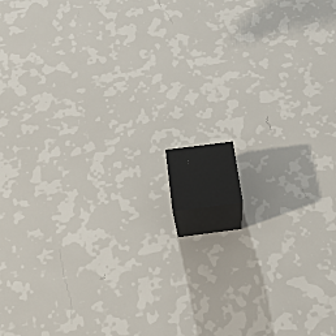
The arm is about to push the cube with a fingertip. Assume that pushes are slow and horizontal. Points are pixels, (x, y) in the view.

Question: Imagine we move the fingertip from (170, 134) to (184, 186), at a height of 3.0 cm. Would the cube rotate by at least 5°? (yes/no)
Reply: yes
